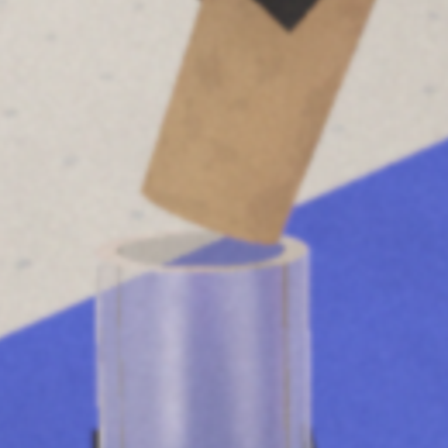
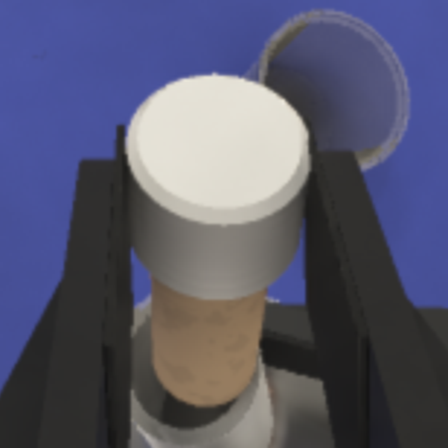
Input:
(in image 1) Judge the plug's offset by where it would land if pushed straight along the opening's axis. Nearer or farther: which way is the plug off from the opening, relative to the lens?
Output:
Nearer
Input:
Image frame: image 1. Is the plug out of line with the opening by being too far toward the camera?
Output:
Yes
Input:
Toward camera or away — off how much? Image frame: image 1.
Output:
2.1 mm toward the camera.
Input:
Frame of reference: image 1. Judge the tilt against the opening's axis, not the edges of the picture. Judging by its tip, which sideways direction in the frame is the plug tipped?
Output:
Left
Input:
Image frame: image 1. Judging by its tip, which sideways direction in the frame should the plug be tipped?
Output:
Right
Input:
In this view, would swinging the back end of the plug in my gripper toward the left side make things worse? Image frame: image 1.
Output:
No
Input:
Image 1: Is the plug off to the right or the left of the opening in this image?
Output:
The right
